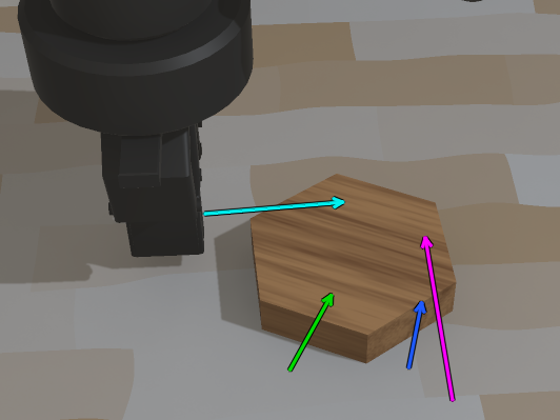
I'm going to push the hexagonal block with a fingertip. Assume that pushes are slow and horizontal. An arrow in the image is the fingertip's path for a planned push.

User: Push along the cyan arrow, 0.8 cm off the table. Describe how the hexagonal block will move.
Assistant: It slides, and turns clockwise by about 25° (seen from above).
